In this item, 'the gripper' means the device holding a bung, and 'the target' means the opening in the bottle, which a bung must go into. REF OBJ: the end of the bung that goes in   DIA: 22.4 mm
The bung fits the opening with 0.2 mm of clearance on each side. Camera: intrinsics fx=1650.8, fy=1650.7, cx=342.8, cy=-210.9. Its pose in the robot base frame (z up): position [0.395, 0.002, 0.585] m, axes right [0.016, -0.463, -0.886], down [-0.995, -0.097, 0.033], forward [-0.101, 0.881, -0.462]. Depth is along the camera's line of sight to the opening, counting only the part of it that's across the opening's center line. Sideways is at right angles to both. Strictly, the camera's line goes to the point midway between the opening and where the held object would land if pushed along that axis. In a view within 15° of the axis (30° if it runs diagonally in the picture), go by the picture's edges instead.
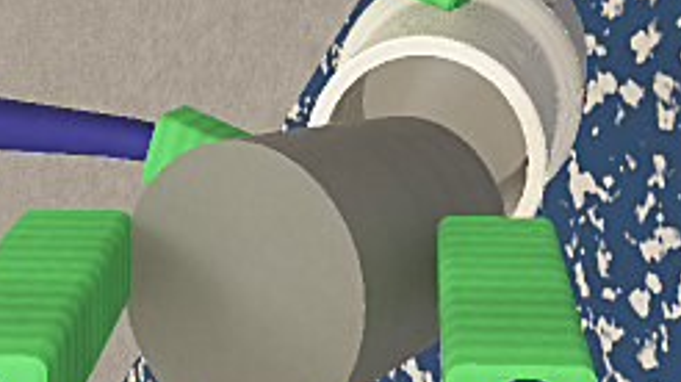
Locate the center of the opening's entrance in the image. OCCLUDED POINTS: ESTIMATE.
(424, 158)
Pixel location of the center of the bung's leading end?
(409, 225)
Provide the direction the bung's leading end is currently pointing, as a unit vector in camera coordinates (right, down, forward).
[0.51, 0.05, 0.86]
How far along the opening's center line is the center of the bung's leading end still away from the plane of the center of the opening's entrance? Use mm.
Can't tell exactly from nearly end-on: about 8 to 28 mm. A look from the side would settle it.
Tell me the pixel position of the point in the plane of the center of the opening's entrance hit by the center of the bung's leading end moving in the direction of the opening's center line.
(436, 167)
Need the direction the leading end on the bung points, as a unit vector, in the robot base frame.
[-0.13, 0.51, -0.85]
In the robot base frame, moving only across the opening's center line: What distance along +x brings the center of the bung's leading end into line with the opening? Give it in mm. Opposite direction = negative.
0.9
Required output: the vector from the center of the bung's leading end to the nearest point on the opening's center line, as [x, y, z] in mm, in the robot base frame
[0.9, 0.9, 1.1]
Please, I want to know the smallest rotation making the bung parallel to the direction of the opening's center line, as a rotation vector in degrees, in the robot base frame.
[21, 0, -3]
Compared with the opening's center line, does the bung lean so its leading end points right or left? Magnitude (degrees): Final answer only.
20.7° right
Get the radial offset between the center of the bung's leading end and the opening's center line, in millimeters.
1.6
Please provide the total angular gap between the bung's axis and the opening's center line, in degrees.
21.5
